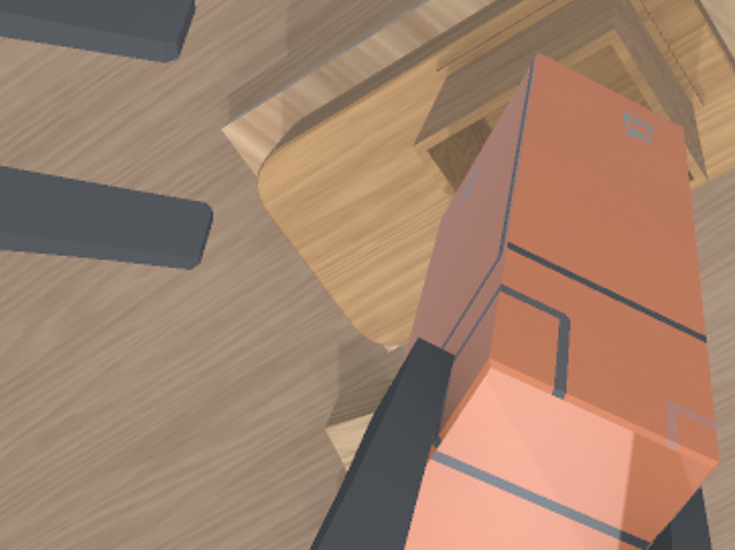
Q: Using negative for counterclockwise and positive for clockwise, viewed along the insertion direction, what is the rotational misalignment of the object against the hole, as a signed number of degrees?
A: -29°
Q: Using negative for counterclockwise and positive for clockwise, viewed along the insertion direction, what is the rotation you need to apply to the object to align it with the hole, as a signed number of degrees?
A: +29°
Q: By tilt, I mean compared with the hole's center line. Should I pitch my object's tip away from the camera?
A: Yes.
